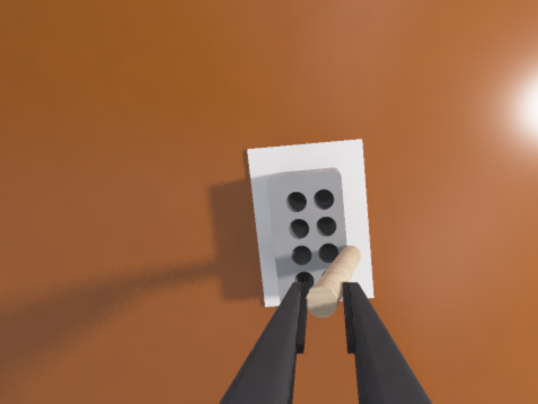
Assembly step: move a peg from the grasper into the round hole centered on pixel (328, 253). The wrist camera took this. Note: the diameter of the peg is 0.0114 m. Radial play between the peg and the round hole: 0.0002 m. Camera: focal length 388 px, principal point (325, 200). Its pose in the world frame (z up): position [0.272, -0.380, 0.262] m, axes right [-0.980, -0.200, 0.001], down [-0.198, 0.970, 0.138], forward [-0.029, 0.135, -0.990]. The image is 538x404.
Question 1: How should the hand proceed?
Tilt the peg's tail end 10° right and 6° away from the camera, pivoting on its tip. Shift the peg 12.6 mm left and 2.1 mm toward the camera. Then slide it straight in.
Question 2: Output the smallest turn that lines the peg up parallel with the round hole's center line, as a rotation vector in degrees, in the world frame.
[-2, -12, 0]
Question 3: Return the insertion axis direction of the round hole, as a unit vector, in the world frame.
[0.00, 0.00, -1.00]
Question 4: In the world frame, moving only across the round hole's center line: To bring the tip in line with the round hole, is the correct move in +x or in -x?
+x
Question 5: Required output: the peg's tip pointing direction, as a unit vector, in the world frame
[-0.20, 0.03, -0.98]
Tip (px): (351, 255)
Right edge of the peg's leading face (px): (361, 254)
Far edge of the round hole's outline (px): (329, 262)
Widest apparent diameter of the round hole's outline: 20 px
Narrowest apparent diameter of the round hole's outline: 20 px
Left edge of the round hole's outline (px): (318, 254)
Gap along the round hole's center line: 3.1 mm
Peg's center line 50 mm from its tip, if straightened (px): (358, 286)
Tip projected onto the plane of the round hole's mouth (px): (350, 253)
